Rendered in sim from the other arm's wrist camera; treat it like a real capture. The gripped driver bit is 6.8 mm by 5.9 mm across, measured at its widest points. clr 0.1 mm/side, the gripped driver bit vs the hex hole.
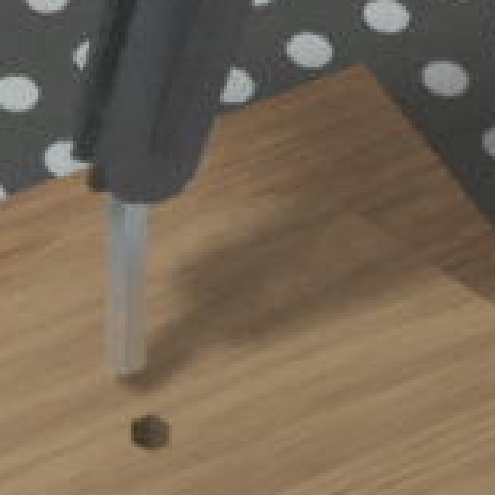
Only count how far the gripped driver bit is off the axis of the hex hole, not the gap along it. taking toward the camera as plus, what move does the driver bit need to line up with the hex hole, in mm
+8.2 mm
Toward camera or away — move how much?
8.2 mm toward the camera.
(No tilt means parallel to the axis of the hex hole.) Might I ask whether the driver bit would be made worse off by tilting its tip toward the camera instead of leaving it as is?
Yes
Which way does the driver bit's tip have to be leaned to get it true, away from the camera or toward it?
Away
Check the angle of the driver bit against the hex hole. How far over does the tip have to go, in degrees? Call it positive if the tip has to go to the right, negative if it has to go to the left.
-11°
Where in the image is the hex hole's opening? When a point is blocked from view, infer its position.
(151, 433)
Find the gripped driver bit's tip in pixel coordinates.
(125, 363)
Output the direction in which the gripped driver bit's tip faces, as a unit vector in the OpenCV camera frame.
[0.10, 0.73, 0.67]
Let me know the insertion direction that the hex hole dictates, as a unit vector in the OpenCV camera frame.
[0.00, 0.48, 0.88]
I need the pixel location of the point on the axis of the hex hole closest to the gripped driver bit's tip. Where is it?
(155, 417)
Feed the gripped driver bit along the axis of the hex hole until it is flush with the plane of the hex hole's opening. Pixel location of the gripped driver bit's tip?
(121, 380)
